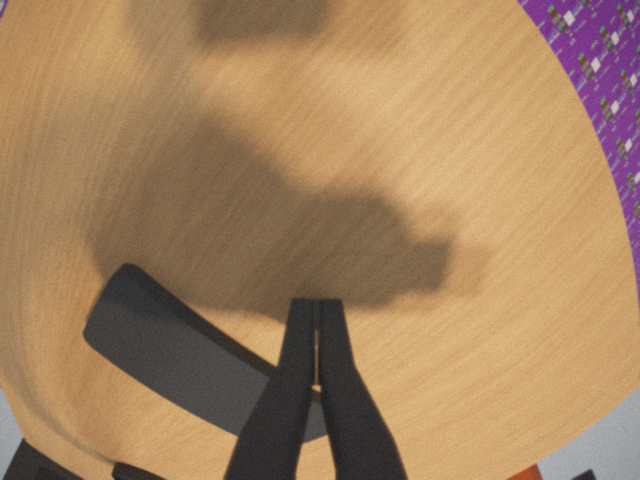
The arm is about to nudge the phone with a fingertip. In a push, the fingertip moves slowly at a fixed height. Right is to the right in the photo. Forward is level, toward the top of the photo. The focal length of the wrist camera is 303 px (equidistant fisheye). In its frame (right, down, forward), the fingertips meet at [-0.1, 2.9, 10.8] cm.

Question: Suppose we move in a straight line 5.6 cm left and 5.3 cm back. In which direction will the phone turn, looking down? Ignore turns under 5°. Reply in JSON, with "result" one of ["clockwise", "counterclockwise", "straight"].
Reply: {"result": "straight"}
